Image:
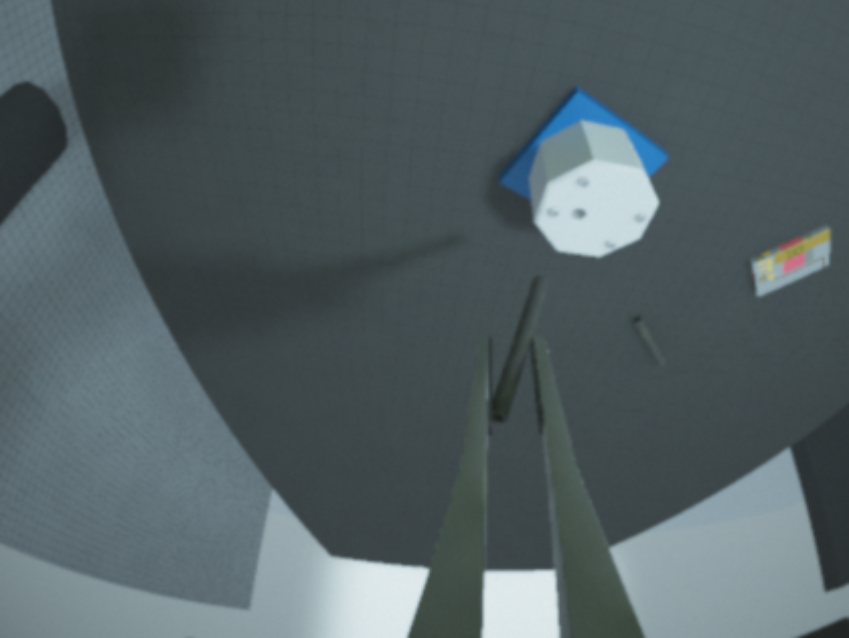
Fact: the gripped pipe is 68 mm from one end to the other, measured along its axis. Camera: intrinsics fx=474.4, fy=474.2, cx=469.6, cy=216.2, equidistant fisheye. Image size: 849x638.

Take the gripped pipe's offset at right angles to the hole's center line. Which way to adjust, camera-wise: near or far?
Near.
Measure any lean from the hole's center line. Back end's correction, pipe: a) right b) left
a
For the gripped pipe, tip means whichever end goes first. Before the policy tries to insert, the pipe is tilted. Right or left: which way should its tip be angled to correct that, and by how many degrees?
Left, 13 degrees
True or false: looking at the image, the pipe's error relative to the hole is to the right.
False
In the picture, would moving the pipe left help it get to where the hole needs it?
No
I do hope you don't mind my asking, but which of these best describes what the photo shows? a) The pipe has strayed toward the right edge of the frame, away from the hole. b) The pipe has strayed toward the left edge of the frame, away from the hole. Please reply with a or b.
b
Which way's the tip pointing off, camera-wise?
Away from the camera.
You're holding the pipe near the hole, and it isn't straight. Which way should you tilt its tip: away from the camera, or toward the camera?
toward
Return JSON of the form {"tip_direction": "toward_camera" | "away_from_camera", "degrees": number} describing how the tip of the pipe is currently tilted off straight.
{"tip_direction": "away_from_camera", "degrees": 14}
